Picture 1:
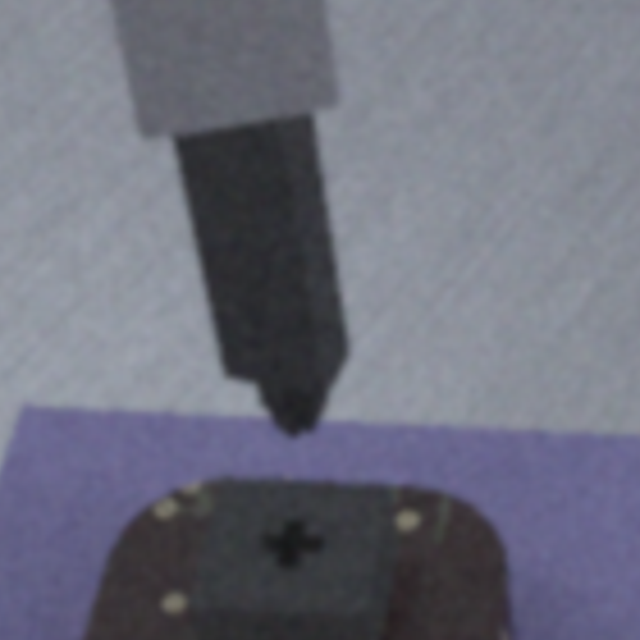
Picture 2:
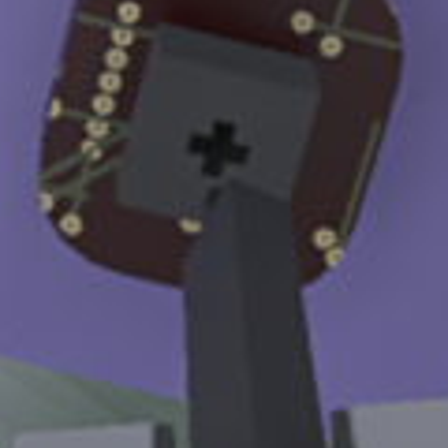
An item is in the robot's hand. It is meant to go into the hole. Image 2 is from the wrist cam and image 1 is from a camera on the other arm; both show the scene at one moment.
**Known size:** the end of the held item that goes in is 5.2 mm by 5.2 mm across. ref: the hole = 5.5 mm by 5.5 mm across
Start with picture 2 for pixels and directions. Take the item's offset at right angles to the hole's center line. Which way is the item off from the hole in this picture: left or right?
right
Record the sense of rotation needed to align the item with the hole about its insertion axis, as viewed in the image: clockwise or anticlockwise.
anticlockwise
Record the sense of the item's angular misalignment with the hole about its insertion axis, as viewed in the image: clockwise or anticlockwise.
clockwise
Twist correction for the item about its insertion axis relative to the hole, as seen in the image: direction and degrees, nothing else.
counterclockwise 11°
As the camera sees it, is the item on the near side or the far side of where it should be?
the near side
